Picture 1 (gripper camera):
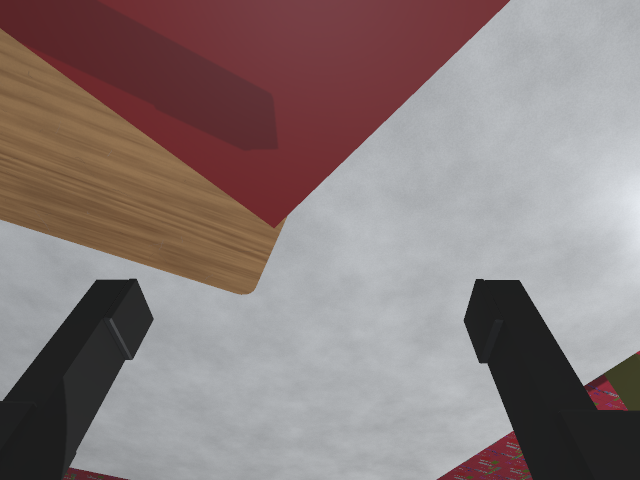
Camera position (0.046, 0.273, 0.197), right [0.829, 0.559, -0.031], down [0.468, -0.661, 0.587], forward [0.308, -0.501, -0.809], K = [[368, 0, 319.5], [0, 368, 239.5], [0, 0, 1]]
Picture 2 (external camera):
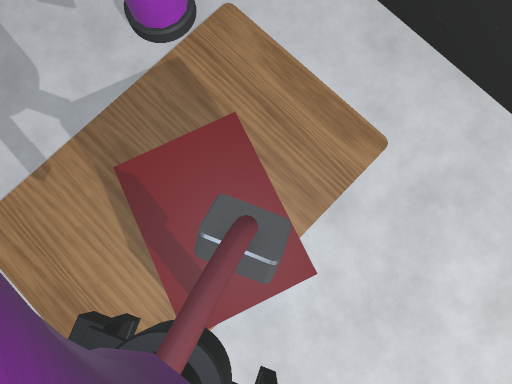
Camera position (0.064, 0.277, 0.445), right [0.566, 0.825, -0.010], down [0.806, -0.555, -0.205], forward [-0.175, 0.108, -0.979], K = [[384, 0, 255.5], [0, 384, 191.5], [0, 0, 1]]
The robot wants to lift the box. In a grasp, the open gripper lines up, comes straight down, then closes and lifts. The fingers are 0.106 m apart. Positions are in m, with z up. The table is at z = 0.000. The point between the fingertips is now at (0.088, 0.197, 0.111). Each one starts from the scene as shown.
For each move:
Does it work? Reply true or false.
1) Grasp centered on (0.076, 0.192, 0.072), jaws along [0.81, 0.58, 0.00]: false
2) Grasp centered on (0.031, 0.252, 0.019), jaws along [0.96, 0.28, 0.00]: false
